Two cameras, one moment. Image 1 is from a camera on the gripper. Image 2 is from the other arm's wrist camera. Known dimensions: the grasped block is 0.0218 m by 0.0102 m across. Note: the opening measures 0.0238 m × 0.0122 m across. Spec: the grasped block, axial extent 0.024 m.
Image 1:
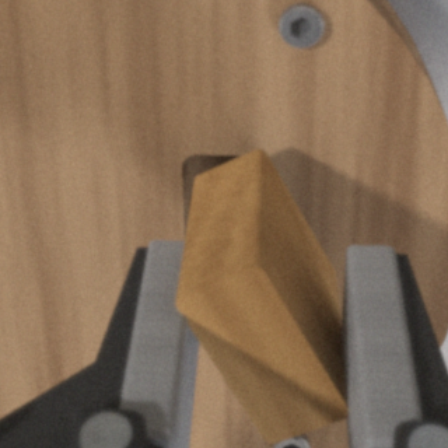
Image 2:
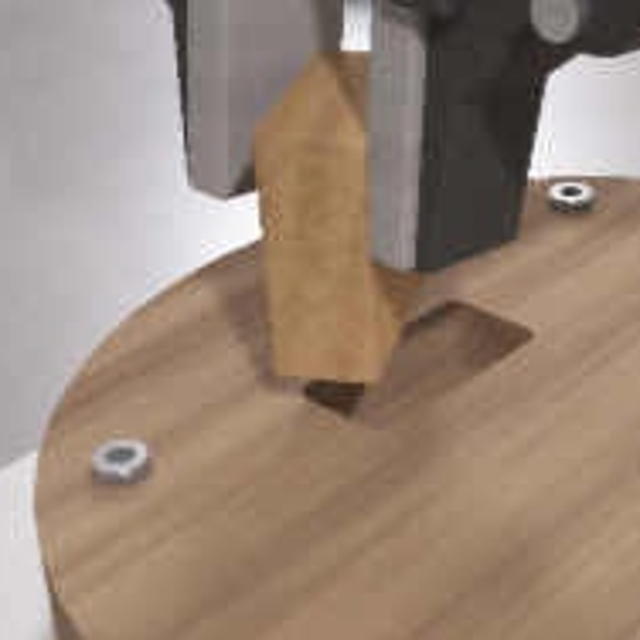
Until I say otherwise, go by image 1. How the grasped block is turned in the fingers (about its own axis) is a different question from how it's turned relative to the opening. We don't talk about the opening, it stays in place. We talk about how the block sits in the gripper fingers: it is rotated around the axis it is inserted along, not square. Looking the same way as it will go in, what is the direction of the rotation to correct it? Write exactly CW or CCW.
CW
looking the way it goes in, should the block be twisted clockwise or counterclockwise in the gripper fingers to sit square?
clockwise
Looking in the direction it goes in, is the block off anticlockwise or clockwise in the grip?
anticlockwise
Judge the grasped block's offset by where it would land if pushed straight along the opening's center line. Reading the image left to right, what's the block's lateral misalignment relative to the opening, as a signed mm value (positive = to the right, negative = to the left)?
+5.0 mm
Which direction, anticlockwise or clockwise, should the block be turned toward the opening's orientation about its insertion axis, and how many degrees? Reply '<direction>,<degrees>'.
clockwise,28
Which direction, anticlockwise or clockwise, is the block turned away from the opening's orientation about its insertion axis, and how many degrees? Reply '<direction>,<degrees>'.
anticlockwise,28
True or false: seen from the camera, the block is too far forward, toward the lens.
True
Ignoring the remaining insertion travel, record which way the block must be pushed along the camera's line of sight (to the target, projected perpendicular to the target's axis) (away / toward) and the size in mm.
Away, 4.1 mm
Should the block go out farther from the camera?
Yes
